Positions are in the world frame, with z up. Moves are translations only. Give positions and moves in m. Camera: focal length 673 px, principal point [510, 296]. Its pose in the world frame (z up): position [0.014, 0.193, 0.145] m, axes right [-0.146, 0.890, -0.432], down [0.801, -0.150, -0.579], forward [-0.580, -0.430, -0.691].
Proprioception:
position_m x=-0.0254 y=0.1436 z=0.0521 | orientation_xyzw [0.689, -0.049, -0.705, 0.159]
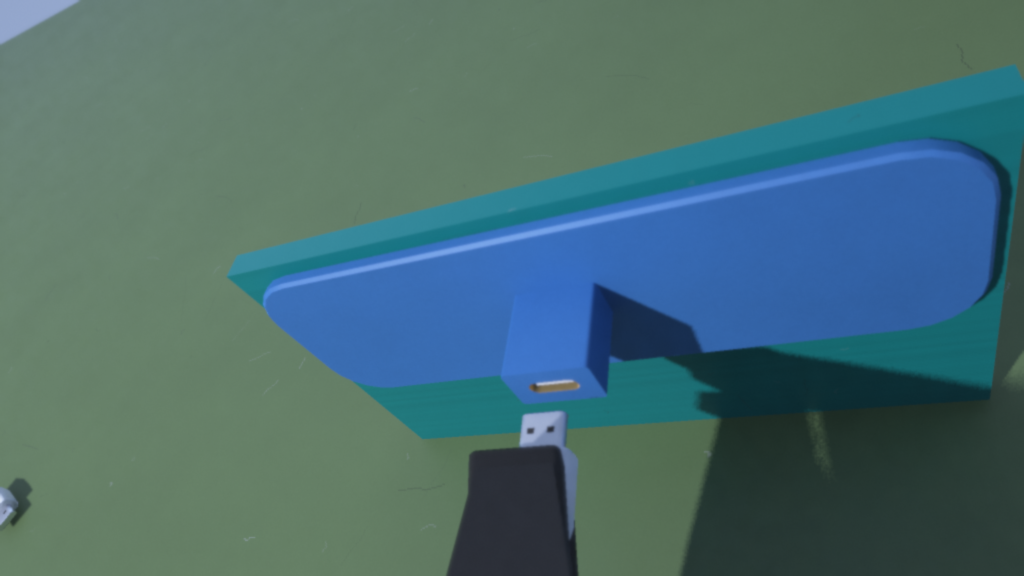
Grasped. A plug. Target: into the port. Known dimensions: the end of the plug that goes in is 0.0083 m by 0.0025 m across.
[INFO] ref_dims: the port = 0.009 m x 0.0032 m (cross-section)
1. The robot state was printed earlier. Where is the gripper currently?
x=-0.0254 y=0.1436 z=0.0521

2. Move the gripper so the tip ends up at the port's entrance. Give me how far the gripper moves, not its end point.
x=-0.0035 y=0.0024 z=0.0029
